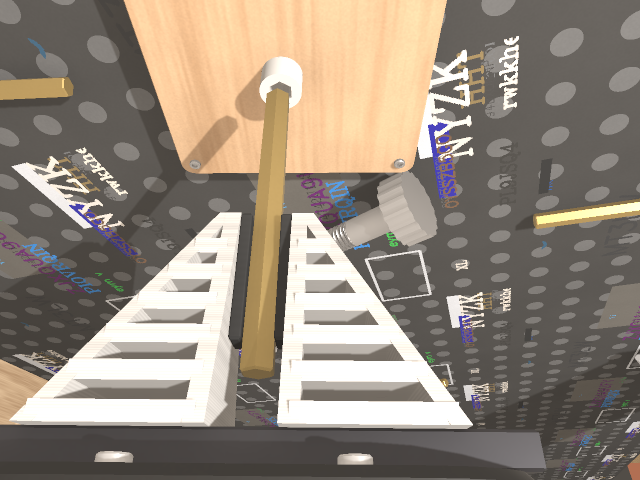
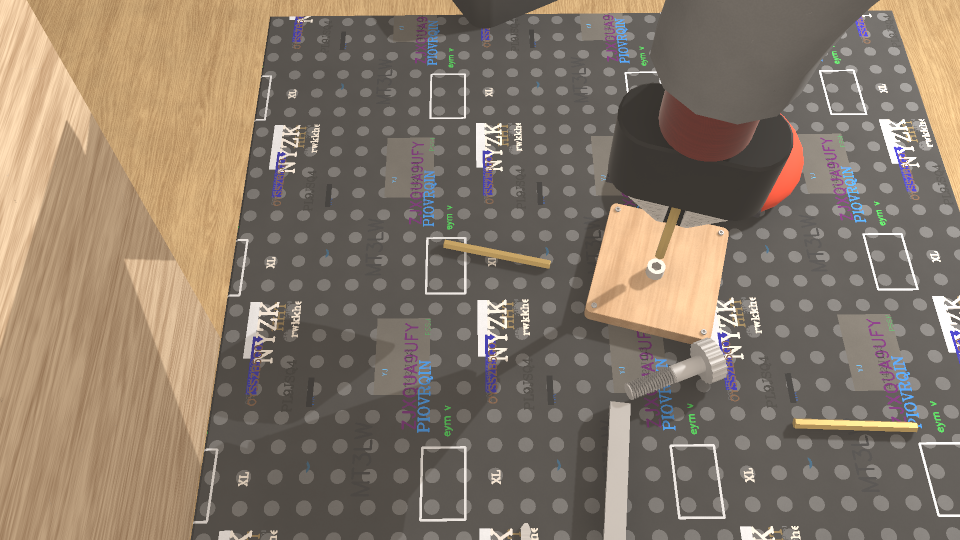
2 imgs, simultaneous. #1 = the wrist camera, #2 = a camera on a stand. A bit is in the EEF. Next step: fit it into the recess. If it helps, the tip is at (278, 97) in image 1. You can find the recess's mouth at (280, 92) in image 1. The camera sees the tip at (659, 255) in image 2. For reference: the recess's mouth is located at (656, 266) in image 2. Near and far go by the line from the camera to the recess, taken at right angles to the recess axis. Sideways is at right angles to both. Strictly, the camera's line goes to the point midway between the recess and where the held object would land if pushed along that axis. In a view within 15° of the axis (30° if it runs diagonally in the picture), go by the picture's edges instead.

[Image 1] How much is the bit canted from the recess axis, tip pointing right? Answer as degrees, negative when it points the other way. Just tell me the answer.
-1
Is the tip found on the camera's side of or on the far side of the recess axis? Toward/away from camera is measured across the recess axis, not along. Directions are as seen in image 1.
camera's side
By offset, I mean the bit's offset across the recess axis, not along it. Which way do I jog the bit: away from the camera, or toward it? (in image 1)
away
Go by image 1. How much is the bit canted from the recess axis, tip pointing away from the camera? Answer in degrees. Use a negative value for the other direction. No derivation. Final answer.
-1
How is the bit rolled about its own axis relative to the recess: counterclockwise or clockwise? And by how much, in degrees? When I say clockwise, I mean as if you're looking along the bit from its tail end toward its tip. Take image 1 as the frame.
clockwise, 1 degree
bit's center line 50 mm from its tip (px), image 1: (266, 247)
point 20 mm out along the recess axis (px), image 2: (661, 251)
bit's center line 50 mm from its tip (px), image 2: (673, 216)
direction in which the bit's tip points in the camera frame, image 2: [0.01, 0.48, 0.88]
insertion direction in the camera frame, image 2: [0.01, 0.50, 0.86]
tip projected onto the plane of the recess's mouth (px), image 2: (657, 261)
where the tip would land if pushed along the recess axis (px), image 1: (279, 80)
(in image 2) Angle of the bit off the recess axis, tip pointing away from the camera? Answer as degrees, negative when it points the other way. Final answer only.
1
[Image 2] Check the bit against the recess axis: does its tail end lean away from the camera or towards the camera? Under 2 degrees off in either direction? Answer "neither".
neither
